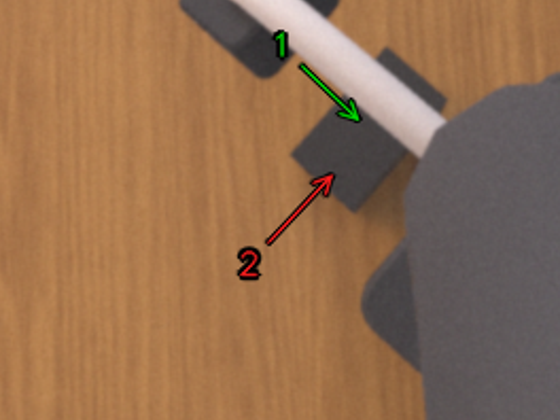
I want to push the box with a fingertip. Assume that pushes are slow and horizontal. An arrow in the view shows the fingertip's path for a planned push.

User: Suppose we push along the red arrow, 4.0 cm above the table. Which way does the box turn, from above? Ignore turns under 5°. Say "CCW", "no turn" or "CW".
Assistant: no turn
